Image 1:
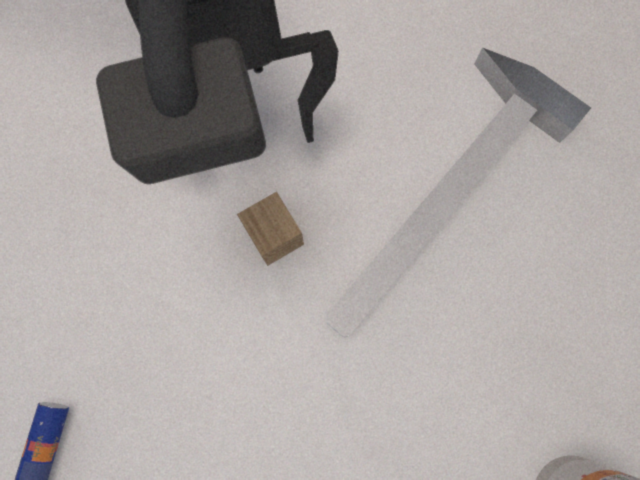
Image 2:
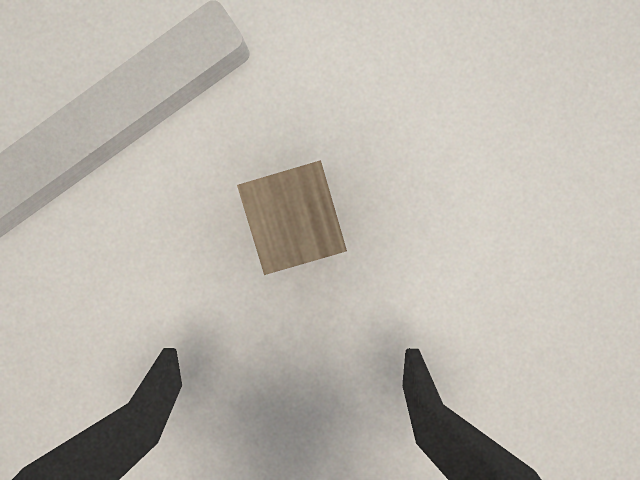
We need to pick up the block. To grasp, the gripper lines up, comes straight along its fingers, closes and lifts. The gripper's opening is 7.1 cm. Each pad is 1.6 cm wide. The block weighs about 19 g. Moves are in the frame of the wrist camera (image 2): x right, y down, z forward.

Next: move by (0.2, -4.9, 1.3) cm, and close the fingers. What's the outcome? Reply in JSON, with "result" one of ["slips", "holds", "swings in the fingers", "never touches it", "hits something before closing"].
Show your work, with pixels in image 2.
Open fingertips: (198, 216) and (402, 216)
Their height above the table: 2.8 cm
Way in: clear.
The fingers overlap it by 1.0 cm from their tips.
Width at the pads: 3.3 cm
Once gripped, the pads press on it about 5° from head-on.
Weight: about 19 g
Center of mass: (295, 217)
The pads can hold that.
Answer: {"result": "holds"}

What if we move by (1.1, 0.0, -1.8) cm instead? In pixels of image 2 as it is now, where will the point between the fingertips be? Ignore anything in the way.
(327, 387)
